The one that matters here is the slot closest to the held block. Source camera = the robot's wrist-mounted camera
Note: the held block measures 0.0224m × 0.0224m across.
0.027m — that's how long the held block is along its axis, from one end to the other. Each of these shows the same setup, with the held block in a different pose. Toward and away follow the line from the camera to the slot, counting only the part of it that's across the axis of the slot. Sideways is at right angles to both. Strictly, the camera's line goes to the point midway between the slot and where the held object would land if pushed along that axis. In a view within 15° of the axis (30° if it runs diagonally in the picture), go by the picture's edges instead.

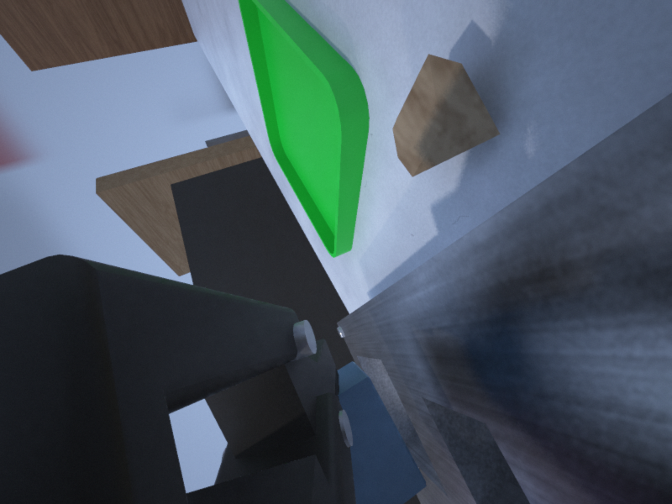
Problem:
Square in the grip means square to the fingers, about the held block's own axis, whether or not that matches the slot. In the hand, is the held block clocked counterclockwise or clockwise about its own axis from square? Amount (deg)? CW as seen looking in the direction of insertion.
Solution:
Counterclockwise, 22°
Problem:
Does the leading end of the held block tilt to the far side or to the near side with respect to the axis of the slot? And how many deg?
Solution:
Near side, 5°
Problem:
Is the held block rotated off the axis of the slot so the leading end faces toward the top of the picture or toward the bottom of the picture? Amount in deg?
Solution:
Up, 2°
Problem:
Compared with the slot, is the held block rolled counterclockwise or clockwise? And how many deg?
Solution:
Clockwise, 3°
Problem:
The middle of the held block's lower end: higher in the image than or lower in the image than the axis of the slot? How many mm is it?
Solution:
Higher, 18.6 mm
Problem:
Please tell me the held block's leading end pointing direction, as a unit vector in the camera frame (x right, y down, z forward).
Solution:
[0.87, -0.45, 0.19]

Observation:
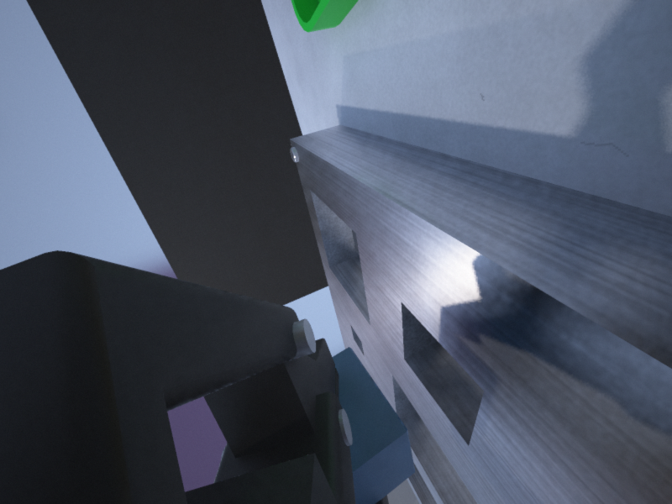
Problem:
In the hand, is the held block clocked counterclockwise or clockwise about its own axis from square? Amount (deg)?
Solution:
Clockwise, 24°
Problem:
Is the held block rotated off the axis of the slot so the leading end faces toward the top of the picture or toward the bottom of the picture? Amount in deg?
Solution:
Up, 5°
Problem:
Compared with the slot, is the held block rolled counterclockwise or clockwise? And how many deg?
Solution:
Counterclockwise, 2°
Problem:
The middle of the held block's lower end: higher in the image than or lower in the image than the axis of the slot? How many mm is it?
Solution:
Lower, 1.1 mm
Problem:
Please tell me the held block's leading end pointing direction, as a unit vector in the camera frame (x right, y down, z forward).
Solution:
[0.87, -0.43, 0.26]
